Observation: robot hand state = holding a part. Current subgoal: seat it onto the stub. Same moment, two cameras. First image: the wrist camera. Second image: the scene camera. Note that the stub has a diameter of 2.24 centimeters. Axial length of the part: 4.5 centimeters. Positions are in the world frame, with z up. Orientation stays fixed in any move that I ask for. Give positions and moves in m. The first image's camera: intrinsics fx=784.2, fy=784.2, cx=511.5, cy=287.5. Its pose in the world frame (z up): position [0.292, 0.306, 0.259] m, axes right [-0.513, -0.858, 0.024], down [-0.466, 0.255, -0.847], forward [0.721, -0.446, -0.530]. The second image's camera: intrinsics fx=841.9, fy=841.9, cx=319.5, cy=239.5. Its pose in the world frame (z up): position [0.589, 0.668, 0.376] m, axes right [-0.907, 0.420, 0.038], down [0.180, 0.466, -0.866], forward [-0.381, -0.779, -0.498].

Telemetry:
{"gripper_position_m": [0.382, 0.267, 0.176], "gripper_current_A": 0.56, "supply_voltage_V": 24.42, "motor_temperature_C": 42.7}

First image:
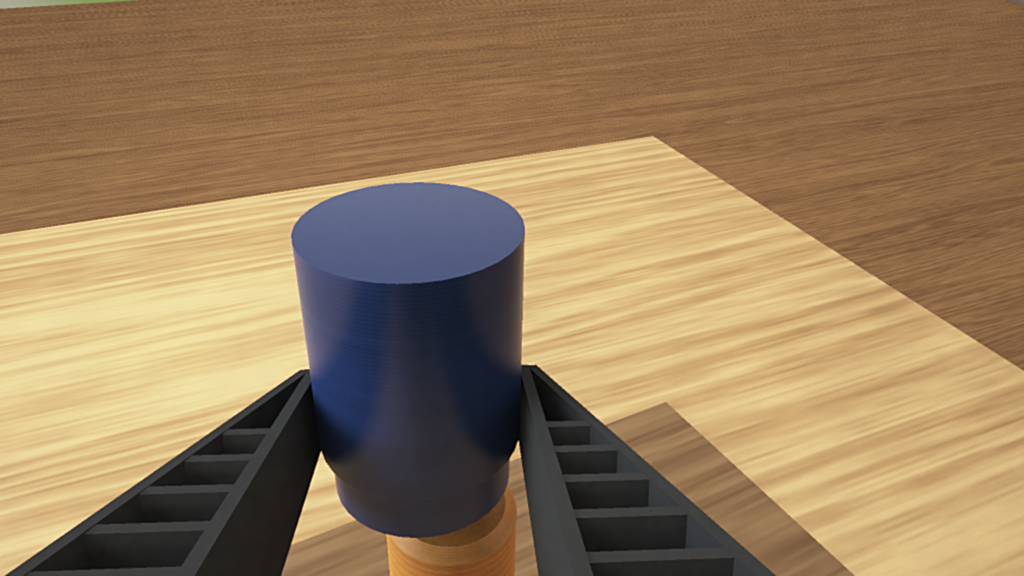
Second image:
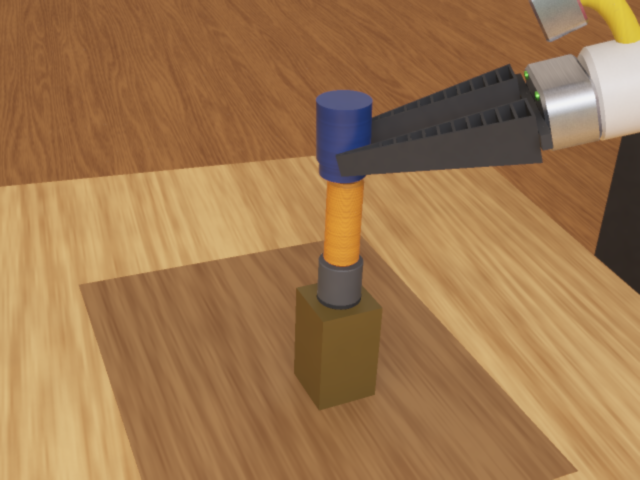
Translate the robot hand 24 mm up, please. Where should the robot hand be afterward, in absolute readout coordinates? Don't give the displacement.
[0.382, 0.267, 0.200]

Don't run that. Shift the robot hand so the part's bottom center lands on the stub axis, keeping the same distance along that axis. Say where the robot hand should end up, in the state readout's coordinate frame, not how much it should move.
[0.378, 0.264, 0.176]
